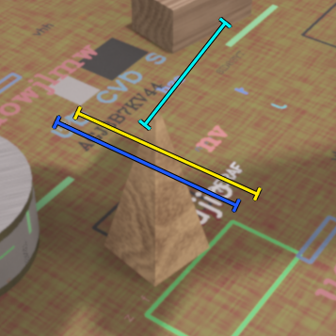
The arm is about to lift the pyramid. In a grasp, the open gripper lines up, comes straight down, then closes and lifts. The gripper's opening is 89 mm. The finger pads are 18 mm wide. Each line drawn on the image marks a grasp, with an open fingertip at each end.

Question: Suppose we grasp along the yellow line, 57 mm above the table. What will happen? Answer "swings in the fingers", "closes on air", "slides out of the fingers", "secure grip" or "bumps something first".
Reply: secure grip
